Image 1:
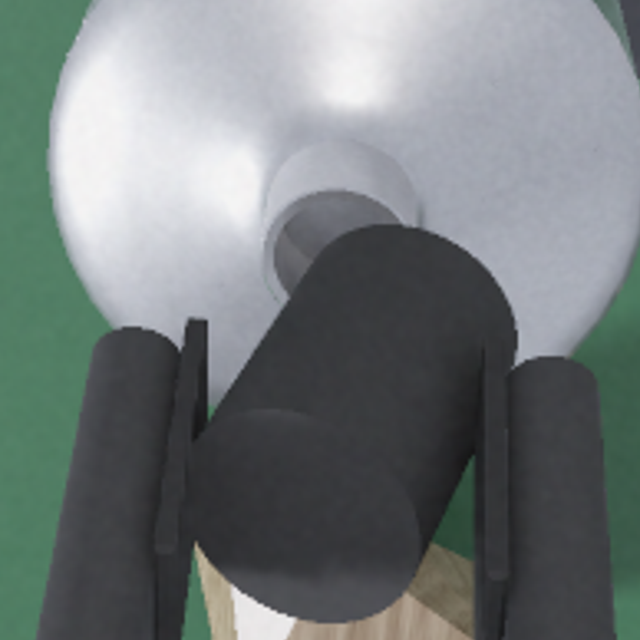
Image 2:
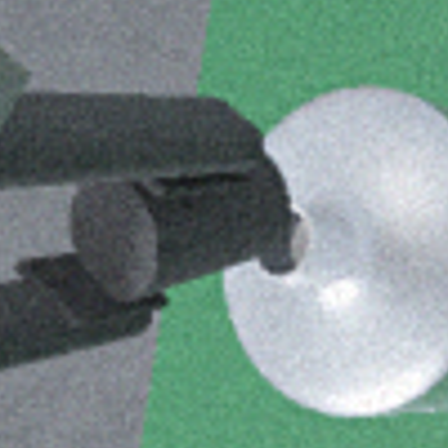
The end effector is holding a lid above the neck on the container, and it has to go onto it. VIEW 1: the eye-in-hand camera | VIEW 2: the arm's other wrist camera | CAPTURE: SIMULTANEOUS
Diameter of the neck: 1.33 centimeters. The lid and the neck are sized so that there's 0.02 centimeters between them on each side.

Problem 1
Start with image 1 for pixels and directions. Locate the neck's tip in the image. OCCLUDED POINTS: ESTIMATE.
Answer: [338, 259]
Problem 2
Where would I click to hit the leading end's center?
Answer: [409, 321]
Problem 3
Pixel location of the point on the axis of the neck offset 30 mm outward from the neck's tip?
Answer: [322, 437]
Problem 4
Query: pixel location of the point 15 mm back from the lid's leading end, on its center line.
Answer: [349, 427]
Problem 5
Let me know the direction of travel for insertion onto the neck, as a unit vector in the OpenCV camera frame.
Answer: [0.12, -0.30, 0.95]
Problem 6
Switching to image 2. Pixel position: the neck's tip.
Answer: [280, 241]
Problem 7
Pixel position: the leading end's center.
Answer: [247, 199]
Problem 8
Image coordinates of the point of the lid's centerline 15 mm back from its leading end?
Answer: [173, 220]
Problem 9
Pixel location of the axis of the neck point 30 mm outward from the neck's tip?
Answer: [145, 224]
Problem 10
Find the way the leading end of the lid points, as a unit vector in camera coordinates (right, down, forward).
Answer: [0.72, -0.15, 0.68]
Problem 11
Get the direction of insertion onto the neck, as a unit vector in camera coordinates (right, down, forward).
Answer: [0.67, 0.15, 0.72]
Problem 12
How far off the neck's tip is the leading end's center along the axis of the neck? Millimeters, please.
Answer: 12.3 mm
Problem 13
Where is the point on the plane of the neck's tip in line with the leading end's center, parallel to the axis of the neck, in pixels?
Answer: [297, 207]
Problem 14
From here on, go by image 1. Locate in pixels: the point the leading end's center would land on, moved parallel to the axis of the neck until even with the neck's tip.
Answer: [410, 254]
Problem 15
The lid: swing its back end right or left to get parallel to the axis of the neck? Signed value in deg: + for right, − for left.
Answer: 16
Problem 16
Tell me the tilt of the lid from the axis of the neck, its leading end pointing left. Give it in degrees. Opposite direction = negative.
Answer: -16
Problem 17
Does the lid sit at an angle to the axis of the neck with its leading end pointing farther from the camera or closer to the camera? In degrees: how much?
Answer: 7 deg closer
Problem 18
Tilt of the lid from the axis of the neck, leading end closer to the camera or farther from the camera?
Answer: Closer
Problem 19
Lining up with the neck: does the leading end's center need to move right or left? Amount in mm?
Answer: 6.0 mm left
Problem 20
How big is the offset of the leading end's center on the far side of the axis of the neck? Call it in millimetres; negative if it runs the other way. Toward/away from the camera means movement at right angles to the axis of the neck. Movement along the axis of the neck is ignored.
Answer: -0.9
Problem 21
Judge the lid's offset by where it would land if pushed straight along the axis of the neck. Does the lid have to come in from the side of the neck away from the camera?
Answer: No
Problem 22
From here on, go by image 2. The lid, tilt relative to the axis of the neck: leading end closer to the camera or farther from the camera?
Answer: Closer
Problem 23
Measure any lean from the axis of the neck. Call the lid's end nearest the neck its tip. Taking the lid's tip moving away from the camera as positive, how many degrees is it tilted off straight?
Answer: -3°
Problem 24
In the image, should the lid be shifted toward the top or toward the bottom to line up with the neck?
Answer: Toward the bottom
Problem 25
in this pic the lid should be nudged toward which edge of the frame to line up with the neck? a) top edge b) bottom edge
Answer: b
